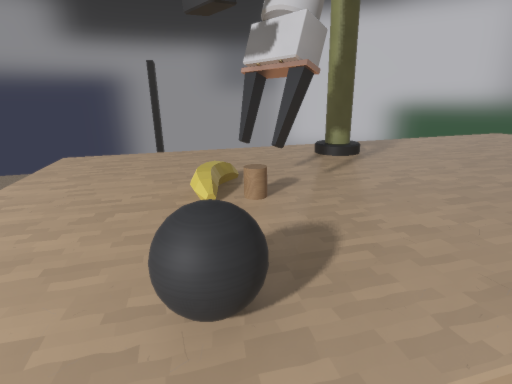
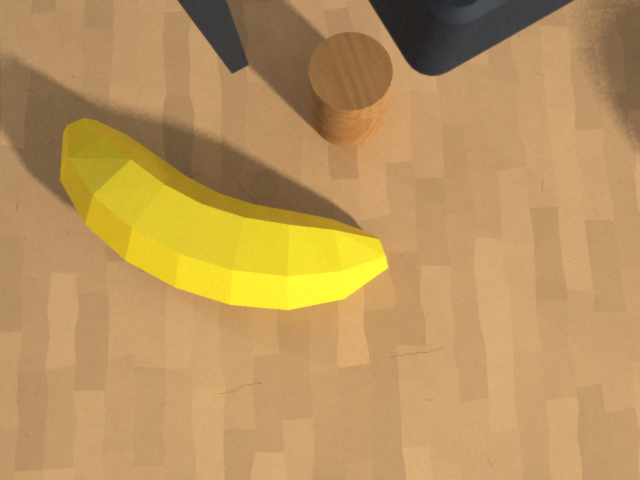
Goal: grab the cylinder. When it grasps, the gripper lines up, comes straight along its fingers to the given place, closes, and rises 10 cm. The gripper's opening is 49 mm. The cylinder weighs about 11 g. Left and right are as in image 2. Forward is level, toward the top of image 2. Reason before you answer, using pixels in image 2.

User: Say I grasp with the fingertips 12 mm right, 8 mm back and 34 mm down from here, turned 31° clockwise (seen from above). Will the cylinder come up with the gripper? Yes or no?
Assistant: Open fingertips: (274, 83) and (424, 85)
Their height above the table: 23 mm
Way in: clear.
The fingers overlap it by 15 mm from their tips.
Width at the pads: 26 mm
Once gripped, the pads press on it head-on.
Weight: about 11 g
Center of mass: (348, 91)
The pads can hold that.
Answer: Yes
